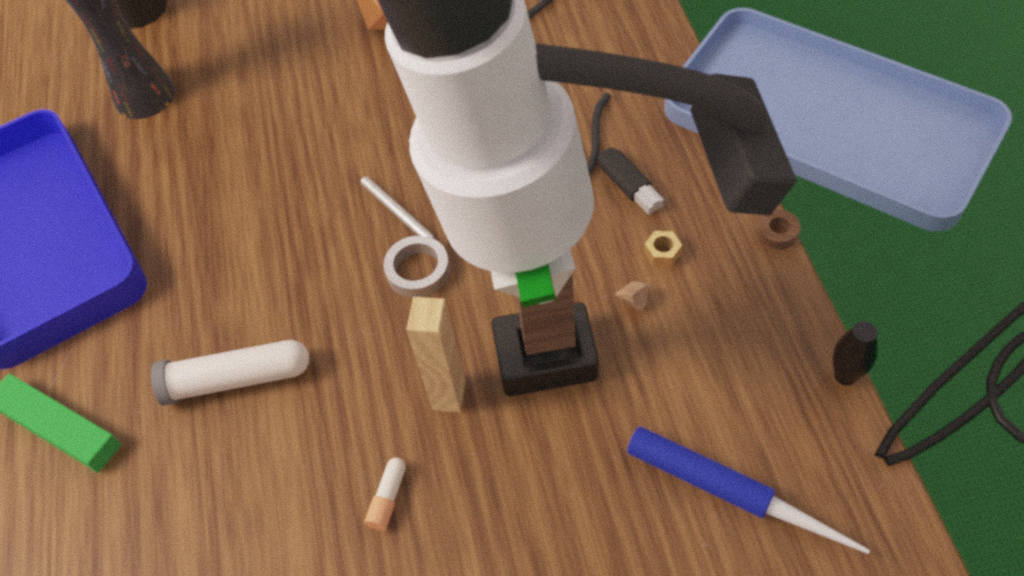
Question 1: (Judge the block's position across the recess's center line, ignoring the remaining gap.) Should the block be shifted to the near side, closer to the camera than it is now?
Yes
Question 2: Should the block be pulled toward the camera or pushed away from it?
pulled
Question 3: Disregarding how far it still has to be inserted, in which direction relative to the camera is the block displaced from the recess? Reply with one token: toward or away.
away
